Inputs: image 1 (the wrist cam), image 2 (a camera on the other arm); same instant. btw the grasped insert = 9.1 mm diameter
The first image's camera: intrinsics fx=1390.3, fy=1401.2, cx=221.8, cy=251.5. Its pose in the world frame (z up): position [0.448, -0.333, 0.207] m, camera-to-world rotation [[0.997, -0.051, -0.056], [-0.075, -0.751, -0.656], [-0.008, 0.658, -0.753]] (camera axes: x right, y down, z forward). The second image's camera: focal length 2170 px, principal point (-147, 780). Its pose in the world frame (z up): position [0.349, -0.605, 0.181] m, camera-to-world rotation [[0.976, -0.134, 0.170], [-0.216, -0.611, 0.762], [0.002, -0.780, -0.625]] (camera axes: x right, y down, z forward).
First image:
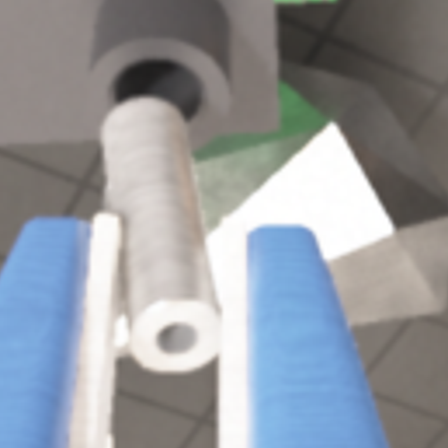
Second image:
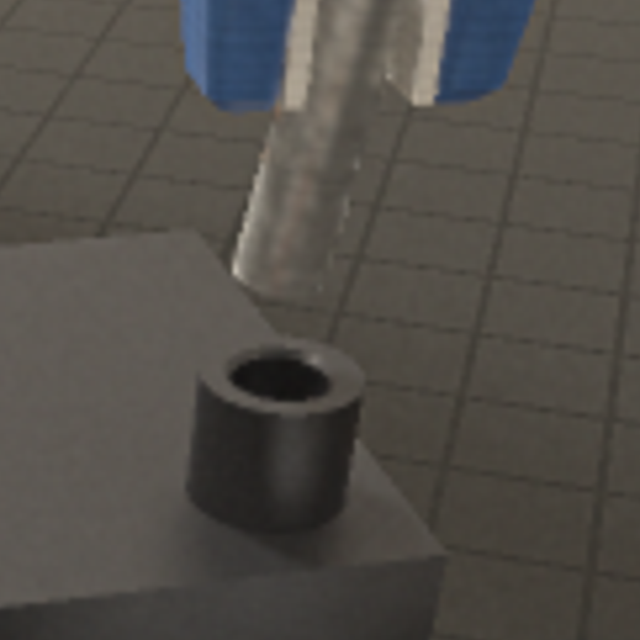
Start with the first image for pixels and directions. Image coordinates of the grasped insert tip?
(144, 133)
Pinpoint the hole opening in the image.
(157, 99)
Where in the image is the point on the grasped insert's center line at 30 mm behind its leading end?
(175, 329)
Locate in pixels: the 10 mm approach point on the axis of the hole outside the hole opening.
(153, 153)
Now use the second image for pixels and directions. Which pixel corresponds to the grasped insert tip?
(277, 278)
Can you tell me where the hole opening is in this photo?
(281, 373)
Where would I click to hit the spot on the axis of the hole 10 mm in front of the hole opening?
(294, 282)
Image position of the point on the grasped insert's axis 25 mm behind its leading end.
(349, 27)
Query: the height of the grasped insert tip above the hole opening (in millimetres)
9.4 mm
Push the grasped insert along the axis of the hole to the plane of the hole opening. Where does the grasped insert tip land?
(265, 364)
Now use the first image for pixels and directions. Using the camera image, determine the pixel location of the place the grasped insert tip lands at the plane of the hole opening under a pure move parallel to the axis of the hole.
(148, 83)
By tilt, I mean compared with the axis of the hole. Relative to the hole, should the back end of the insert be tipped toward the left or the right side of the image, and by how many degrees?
Toward the left side, 8 degrees
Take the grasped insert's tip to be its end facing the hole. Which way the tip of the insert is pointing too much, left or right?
It points too much to the left.
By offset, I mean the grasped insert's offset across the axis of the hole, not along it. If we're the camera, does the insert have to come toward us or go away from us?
away from us
